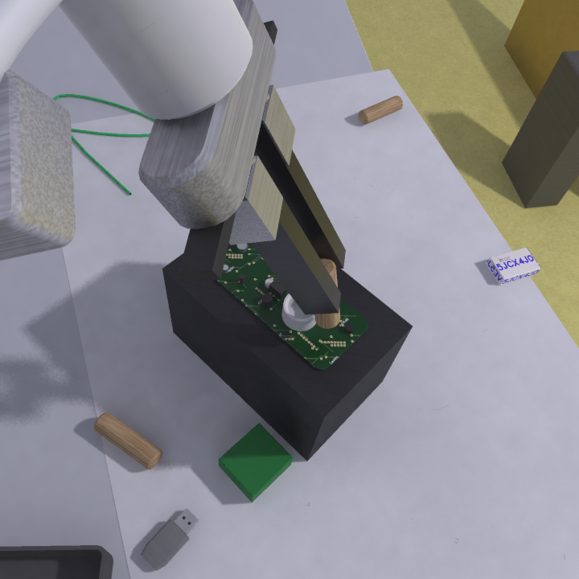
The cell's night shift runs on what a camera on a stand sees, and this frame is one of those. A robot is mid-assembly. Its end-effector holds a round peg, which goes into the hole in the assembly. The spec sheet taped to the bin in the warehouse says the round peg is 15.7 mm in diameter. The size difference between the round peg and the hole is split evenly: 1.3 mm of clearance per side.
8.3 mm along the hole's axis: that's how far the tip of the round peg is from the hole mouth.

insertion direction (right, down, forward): [-0.09, 0.53, 0.84]
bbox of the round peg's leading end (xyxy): [317, 310, 338, 328]
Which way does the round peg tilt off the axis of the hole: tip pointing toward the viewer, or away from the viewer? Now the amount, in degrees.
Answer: 1.0° toward
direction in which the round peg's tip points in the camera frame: [0.12, 0.58, 0.80]
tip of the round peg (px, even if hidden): [327, 319]
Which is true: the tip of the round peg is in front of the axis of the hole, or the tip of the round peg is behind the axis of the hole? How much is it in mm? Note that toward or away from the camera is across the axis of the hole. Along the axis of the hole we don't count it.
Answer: 10.5 mm in front
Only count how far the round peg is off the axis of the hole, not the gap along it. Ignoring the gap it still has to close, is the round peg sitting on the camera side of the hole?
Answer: Yes
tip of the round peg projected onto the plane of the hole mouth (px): [326, 325]
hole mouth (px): [301, 305]
